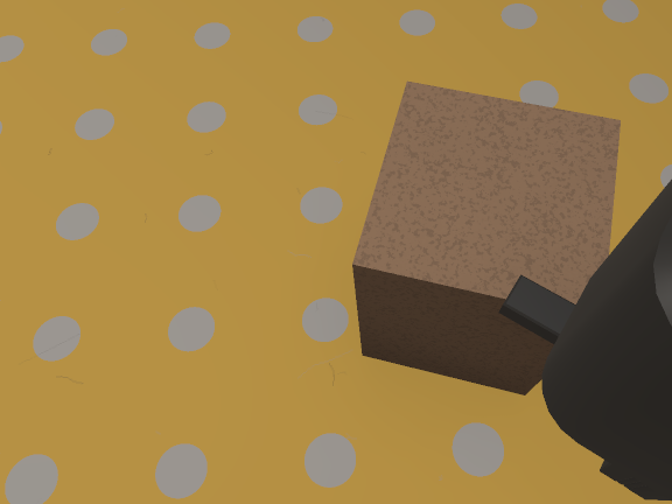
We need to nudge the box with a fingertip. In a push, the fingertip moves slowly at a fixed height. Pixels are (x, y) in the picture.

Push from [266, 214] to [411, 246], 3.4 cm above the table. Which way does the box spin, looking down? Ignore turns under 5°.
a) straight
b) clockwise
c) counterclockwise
a
